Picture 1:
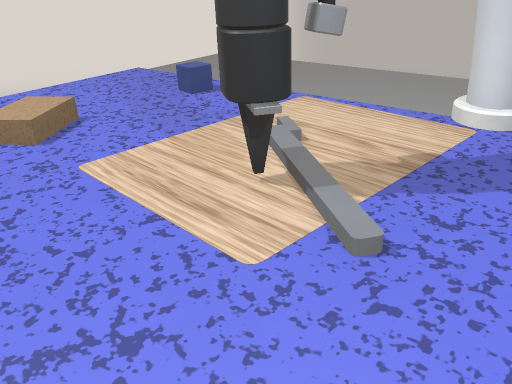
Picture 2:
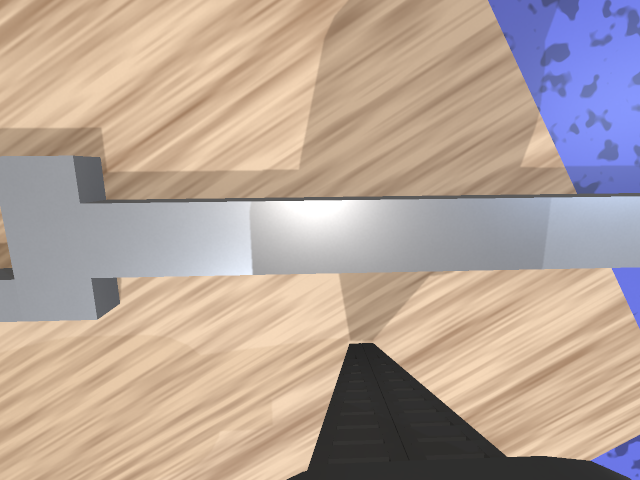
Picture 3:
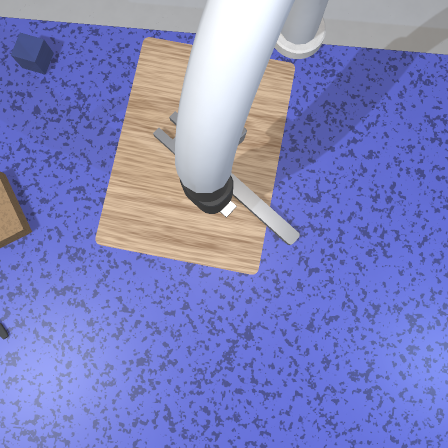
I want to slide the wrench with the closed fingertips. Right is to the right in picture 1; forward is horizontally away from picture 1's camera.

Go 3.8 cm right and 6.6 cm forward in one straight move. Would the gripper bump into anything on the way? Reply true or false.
true
